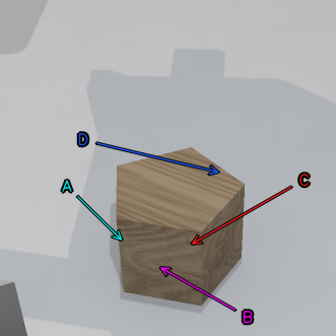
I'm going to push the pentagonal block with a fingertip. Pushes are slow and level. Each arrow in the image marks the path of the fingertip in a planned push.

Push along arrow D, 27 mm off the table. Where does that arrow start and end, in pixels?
From (96, 143) to (217, 172)

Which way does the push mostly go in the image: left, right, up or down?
right

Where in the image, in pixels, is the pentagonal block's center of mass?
(175, 226)

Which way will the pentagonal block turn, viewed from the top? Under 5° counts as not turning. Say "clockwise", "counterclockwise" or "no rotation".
clockwise
